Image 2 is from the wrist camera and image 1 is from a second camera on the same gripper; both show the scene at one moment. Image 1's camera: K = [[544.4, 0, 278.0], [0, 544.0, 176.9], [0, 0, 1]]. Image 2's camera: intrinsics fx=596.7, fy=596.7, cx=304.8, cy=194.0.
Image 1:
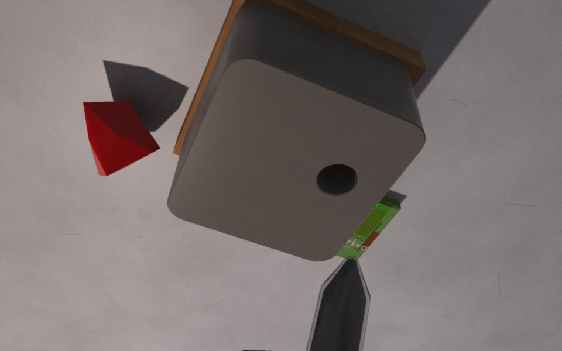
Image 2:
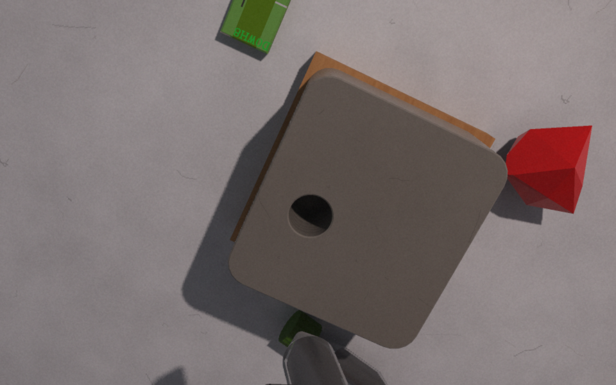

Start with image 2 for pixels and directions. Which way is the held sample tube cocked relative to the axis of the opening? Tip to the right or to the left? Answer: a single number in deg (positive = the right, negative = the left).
-12
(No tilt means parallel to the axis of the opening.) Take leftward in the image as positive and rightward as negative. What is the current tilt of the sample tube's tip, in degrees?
12°
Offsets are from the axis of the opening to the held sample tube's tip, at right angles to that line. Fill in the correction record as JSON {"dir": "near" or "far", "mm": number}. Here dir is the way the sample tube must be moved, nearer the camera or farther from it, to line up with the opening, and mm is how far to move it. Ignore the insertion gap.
{"dir": "near", "mm": 14.9}
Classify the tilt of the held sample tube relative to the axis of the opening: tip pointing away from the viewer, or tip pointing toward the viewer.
Away
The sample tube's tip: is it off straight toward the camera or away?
Away, by 2°.
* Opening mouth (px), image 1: [337, 180]
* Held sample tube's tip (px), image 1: [351, 259]
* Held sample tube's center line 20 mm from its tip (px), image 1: [337, 331]
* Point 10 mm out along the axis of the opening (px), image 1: [338, 202]
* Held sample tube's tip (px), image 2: [301, 337]
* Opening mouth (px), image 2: [310, 216]
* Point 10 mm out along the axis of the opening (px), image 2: [309, 227]
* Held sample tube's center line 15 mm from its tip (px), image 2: [312, 372]
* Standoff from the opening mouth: 44.5 mm
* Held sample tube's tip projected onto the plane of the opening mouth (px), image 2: [307, 263]
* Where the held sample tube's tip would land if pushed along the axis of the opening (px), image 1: [342, 143]
